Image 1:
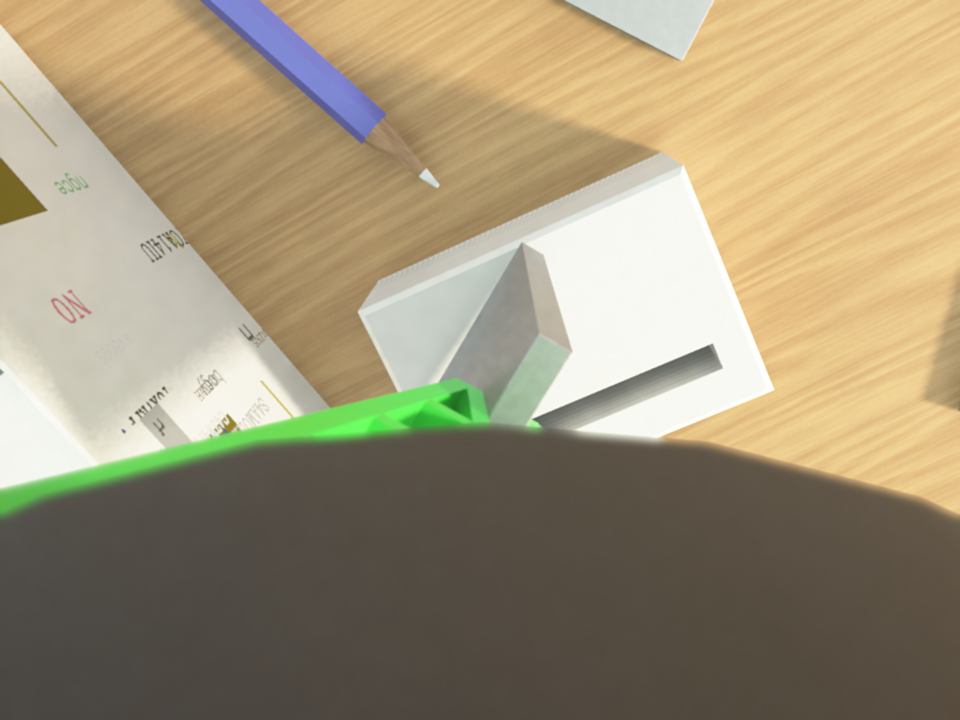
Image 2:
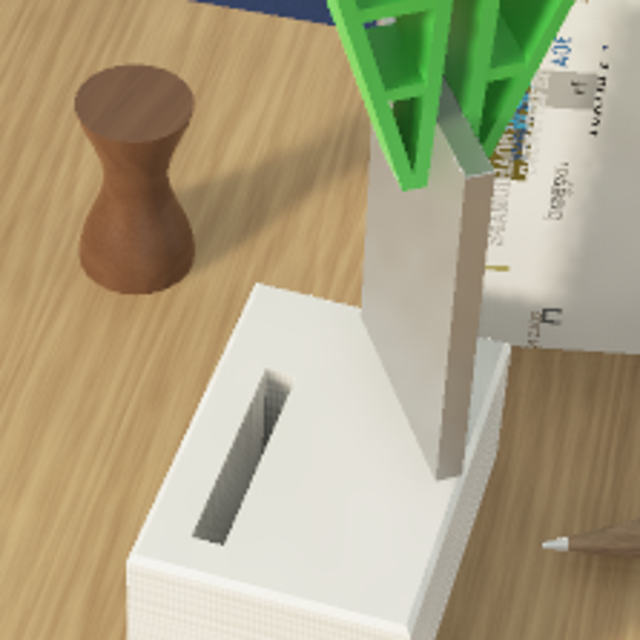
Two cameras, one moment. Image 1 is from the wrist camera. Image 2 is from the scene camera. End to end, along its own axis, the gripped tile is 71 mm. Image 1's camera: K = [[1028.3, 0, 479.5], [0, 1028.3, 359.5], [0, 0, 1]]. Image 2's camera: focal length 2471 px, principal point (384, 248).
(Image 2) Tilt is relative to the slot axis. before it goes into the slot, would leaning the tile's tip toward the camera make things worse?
no
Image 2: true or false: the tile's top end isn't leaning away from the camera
true
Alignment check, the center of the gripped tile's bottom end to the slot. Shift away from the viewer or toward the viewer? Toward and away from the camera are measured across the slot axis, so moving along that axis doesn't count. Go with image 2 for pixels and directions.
Toward
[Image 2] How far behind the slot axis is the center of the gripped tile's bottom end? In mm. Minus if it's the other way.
14
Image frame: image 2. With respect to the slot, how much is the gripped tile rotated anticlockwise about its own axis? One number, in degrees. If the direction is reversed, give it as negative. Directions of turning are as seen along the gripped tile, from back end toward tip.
35.2
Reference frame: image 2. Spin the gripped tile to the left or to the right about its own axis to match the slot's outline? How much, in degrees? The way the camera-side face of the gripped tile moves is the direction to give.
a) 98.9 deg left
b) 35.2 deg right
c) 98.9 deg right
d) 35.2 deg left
d
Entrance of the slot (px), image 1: (623, 395)
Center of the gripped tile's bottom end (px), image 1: (480, 334)
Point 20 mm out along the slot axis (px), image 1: (633, 430)
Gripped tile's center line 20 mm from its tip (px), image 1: (479, 362)
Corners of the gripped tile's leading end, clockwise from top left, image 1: (521, 241), (543, 254), (441, 423), (420, 411)
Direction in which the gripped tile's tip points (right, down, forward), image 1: [0.01, -0.27, 0.96]
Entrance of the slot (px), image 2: (245, 454)
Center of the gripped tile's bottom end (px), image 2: (410, 394)
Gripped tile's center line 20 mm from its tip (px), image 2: (416, 316)
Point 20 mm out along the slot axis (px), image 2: (247, 373)
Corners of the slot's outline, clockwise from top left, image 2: (265, 368), (296, 376), (224, 545), (190, 537)
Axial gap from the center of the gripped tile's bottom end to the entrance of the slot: 2 mm
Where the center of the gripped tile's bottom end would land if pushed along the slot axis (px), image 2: (409, 403)
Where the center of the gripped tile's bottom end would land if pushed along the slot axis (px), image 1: (481, 331)
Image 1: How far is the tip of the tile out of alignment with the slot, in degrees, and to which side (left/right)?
2.0 degrees, left
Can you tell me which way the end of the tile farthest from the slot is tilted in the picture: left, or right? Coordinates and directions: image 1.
Right
